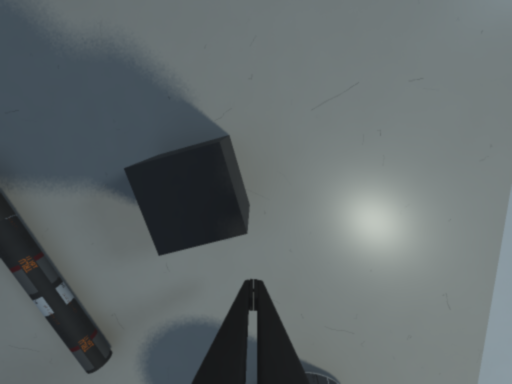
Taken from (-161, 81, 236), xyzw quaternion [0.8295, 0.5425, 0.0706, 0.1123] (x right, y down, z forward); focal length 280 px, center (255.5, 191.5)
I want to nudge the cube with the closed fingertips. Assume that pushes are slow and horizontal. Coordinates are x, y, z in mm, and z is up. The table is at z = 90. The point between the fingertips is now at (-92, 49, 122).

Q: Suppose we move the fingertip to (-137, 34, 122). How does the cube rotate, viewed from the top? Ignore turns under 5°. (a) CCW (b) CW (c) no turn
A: b

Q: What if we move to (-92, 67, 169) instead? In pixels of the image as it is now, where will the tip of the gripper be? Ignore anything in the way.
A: (308, 354)

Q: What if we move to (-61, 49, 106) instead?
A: (276, 312)
